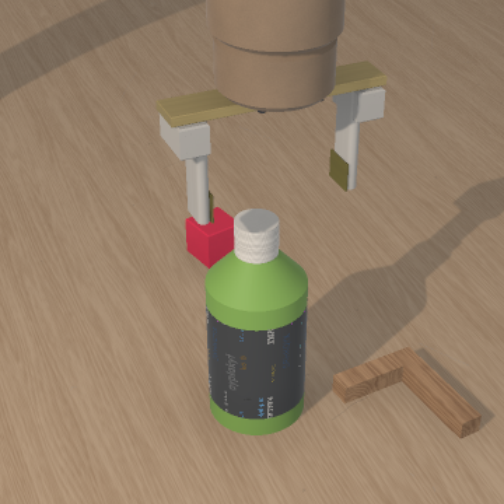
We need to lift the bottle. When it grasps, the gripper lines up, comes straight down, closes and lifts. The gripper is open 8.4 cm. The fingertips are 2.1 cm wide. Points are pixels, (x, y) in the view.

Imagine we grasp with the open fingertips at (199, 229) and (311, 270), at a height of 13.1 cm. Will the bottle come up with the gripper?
Yes
